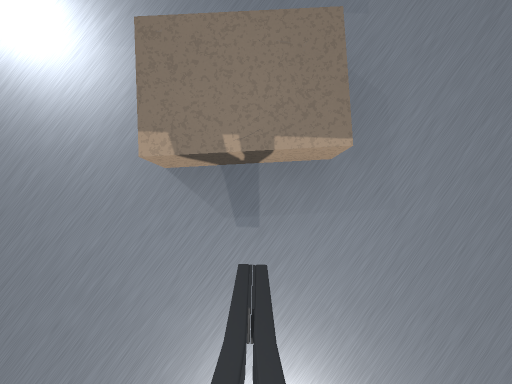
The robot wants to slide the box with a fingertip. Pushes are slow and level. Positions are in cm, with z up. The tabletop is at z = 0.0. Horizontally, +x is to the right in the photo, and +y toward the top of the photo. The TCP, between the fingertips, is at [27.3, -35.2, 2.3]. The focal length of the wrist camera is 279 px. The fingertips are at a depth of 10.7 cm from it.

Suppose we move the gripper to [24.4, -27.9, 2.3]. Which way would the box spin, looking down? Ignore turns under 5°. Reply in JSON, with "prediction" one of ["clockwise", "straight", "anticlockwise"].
{"prediction": "clockwise"}

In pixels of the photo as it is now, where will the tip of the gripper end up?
[178, 95]

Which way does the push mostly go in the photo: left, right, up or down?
up

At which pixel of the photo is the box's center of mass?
[244, 96]

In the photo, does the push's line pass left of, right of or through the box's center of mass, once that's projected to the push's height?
Left of it
